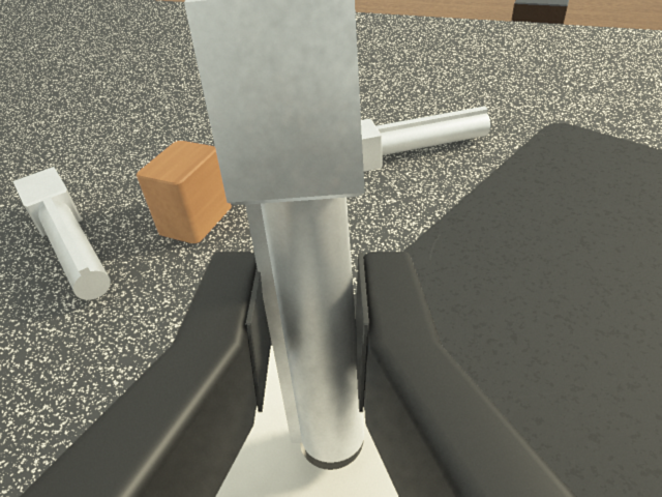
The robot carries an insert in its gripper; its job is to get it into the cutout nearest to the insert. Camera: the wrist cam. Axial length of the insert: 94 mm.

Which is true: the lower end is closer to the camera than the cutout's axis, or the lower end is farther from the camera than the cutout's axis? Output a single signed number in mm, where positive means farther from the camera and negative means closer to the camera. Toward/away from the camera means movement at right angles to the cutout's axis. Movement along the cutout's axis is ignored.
-1.8
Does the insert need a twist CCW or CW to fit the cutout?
It needs a 33° twist CW.
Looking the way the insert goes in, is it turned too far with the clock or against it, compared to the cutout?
Against it
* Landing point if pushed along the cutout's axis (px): (334, 444)
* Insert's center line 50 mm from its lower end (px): (310, 253)
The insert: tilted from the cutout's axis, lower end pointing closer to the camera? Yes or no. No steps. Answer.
Yes
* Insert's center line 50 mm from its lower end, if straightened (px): (313, 284)
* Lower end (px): (332, 434)
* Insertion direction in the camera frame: [0.07, 0.75, 0.66]
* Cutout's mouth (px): (331, 438)
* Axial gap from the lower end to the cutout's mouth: 4.9 mm
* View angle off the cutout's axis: 28°
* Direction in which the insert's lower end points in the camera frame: [0.08, 0.85, 0.52]
